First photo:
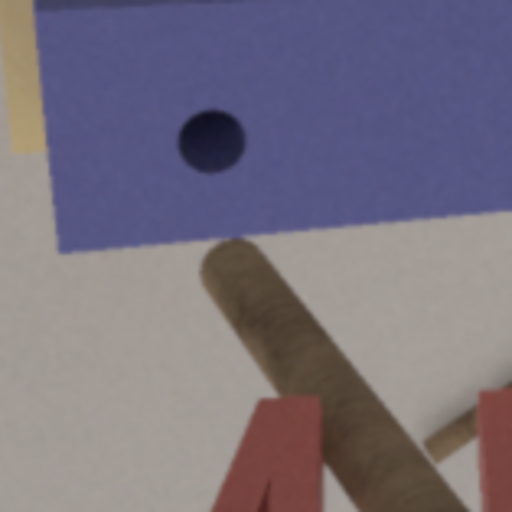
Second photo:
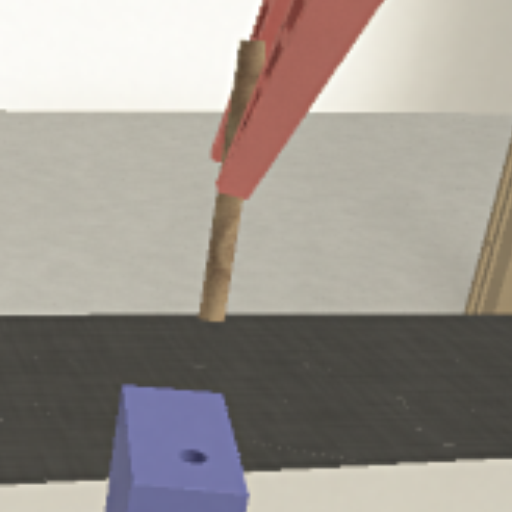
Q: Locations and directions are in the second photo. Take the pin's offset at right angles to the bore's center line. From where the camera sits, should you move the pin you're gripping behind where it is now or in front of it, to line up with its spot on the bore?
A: Behind
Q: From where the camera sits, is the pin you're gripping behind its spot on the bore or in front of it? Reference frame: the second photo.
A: In front
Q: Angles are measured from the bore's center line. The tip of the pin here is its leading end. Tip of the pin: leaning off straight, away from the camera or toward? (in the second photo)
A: Toward
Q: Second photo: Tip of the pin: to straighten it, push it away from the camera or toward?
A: Away
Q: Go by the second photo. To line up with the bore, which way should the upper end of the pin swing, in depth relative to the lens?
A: Toward the lens
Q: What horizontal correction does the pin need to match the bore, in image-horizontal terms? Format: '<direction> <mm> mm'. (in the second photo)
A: right 1.1 mm
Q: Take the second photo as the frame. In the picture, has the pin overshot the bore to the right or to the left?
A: It has overshot to the left.
